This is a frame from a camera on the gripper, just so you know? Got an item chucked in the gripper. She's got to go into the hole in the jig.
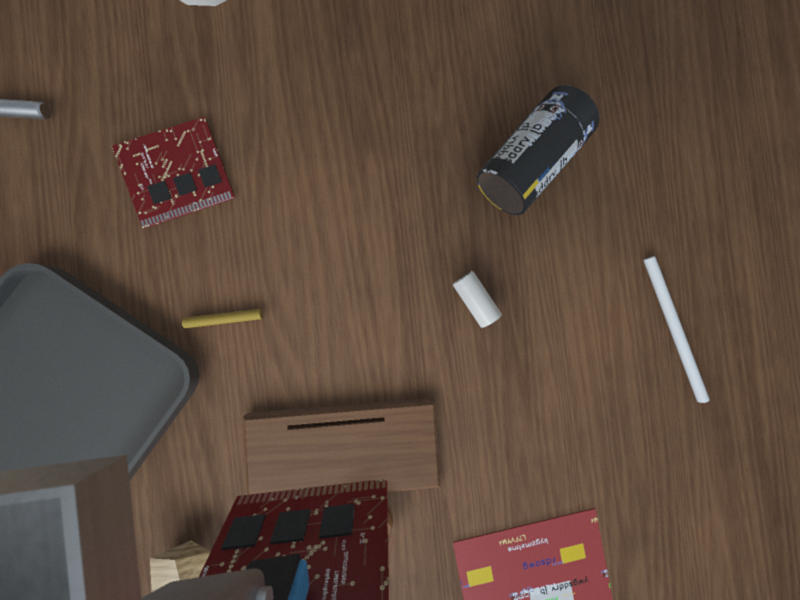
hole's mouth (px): x=336, y=423
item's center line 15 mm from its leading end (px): x=303, y=527
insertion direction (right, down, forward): [-0.07, 0.02, 1.00]
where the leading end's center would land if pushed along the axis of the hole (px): x=336, y=423
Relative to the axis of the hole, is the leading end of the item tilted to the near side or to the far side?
near side
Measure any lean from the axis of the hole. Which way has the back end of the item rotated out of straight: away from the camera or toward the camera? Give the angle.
Away from the camera, 18°
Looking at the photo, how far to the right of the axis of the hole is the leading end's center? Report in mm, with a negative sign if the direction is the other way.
0.0
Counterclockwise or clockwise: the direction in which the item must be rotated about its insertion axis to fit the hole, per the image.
clockwise
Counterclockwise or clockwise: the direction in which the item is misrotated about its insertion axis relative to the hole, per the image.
counterclockwise
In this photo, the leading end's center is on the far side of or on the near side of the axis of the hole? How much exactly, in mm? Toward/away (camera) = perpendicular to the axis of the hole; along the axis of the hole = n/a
0.0 mm
